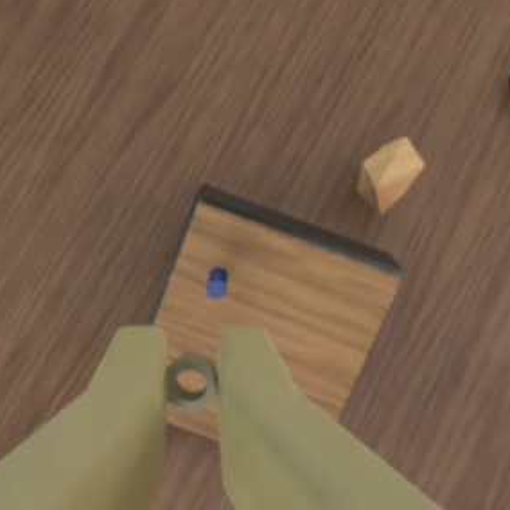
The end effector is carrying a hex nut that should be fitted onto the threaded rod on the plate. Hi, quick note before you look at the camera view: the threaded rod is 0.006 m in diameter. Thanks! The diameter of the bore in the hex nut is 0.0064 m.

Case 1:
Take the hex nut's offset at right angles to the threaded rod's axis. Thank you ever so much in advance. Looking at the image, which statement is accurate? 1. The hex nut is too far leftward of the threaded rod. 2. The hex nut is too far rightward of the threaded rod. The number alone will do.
1
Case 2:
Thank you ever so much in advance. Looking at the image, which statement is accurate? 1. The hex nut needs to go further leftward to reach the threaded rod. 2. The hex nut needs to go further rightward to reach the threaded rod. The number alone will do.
2
